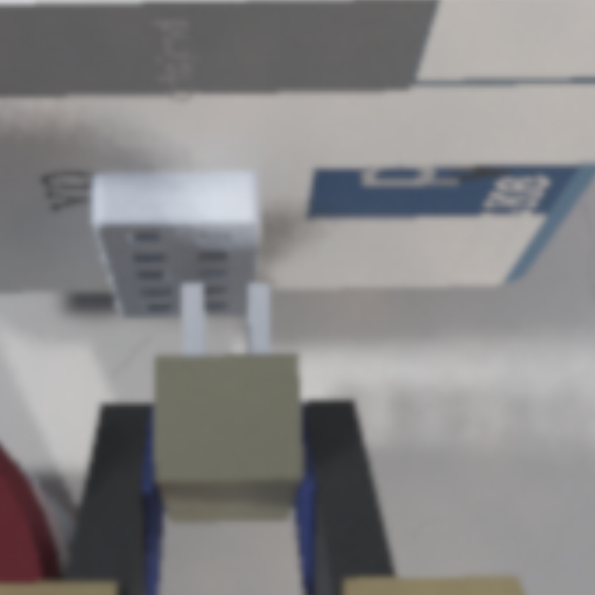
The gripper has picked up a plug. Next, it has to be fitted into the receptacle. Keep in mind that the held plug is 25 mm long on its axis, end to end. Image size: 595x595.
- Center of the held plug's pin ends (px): (226,320)
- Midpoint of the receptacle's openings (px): (183,275)
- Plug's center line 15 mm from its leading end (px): (228,431)
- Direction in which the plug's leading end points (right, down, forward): [-0.02, -0.98, 0.18]
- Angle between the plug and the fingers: 56°
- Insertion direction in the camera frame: [-0.02, -0.98, 0.18]
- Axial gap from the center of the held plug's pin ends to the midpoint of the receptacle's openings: 6.1 mm
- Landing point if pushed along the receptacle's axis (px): (225,275)

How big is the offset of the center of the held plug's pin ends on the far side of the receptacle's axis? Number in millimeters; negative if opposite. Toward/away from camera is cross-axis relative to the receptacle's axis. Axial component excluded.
0.1

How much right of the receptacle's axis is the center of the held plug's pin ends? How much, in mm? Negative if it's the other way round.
5.6

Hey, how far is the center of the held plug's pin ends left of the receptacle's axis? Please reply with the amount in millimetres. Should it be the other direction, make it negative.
-5.6

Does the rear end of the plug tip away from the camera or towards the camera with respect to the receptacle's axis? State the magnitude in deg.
0°
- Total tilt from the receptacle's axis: 0°
